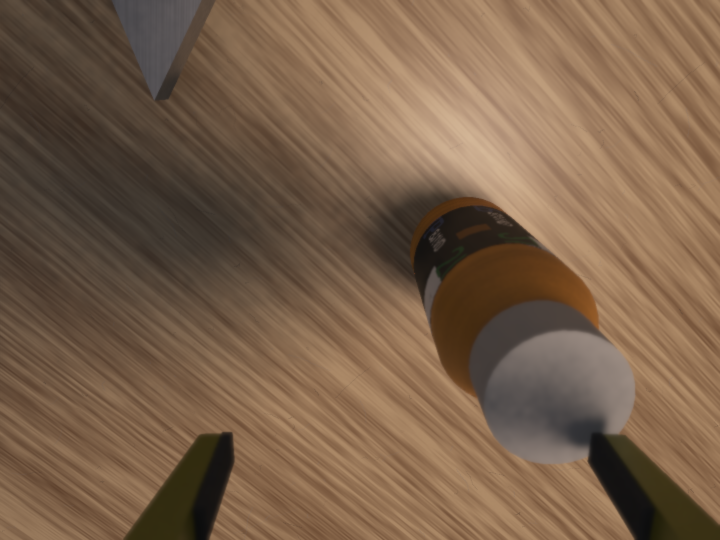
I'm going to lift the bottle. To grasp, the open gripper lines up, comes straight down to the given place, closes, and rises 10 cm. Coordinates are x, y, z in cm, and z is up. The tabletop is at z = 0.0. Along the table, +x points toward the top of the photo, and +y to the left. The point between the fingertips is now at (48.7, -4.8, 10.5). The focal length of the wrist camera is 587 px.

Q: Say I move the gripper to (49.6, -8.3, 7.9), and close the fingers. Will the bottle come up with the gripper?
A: Yes.
